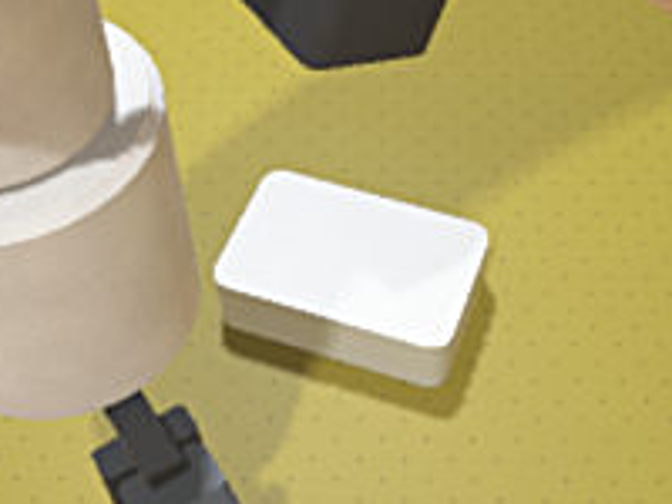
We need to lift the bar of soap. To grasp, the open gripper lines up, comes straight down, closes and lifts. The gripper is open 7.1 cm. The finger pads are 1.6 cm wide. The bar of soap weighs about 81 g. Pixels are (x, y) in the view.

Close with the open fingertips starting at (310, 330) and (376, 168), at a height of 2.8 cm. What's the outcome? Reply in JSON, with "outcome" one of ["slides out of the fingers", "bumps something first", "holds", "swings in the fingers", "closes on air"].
{"outcome": "closes on air"}
